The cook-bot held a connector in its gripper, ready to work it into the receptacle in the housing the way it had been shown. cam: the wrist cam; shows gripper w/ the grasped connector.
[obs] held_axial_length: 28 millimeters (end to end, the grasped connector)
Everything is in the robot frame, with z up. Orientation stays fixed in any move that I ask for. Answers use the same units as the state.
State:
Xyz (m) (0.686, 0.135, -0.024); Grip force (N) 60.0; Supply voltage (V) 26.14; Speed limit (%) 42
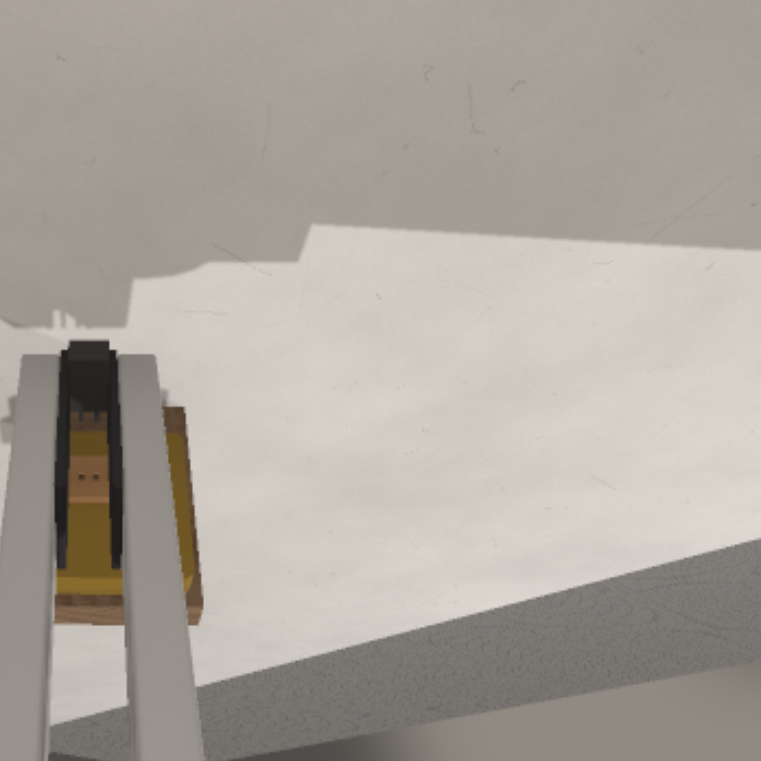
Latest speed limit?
42%
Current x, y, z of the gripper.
(0.686, 0.135, -0.024)
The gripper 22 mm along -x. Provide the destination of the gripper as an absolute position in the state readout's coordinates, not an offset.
(0.664, 0.135, -0.024)
